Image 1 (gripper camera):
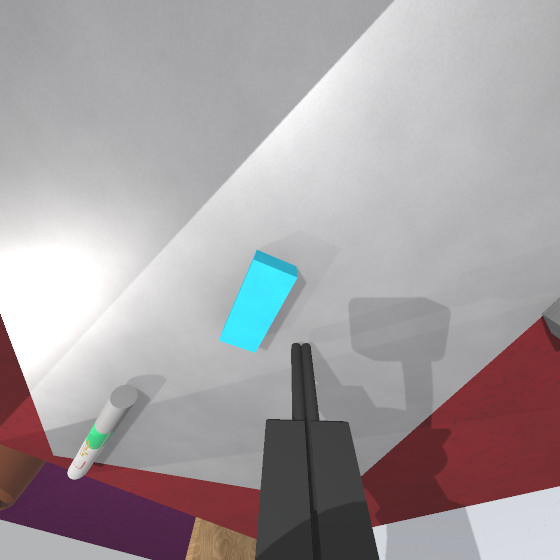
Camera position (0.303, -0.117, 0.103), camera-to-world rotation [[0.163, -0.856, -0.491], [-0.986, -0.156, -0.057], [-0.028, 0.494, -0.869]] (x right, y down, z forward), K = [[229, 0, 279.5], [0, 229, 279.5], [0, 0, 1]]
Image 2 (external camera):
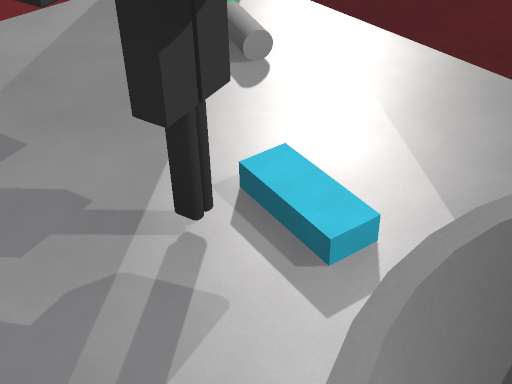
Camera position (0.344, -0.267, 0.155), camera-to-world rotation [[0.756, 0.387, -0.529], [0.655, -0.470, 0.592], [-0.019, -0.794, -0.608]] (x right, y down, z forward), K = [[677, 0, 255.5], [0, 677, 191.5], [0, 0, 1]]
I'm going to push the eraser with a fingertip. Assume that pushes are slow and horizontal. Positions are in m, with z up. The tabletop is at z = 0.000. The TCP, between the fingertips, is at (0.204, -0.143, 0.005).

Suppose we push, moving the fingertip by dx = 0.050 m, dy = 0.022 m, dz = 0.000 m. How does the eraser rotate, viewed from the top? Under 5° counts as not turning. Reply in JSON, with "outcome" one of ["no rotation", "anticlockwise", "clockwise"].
{"outcome": "anticlockwise"}

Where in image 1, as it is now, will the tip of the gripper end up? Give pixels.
(277, 267)

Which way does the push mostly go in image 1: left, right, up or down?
up

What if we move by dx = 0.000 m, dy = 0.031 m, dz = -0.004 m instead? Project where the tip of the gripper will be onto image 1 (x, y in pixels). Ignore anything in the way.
(248, 335)
